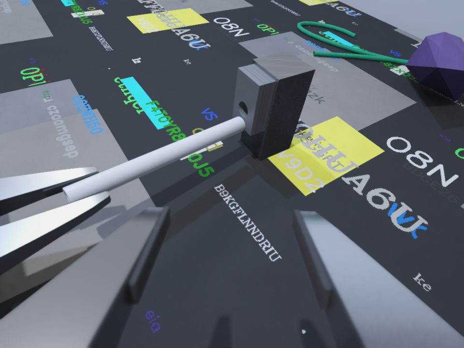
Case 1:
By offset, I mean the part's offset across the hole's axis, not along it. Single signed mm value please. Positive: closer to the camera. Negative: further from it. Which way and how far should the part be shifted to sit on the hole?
9.5

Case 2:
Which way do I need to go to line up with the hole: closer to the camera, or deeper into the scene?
Closer to the camera.

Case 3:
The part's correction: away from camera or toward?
Toward the camera.

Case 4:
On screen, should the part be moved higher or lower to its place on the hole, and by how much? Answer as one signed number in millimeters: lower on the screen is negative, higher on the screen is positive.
+10.0 mm

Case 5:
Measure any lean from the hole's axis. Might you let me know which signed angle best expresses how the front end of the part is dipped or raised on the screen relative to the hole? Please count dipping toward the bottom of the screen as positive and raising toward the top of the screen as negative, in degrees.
-3.0°

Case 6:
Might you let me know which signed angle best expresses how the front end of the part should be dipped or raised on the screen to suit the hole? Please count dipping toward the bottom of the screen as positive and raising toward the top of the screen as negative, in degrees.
+3.0°

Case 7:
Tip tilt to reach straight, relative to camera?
9.6° toward the camera.
